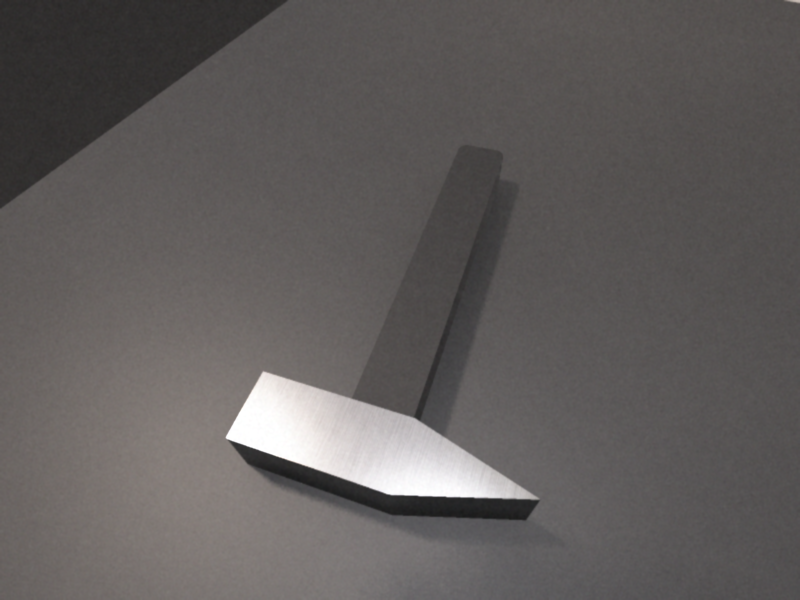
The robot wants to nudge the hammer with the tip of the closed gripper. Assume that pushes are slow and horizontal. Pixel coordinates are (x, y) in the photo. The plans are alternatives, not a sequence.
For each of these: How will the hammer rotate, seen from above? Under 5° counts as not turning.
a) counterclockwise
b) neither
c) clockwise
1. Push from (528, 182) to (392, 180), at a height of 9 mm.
a
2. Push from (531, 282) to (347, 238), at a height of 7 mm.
a
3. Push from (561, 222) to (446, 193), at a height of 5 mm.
a
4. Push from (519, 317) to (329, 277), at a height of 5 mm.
a
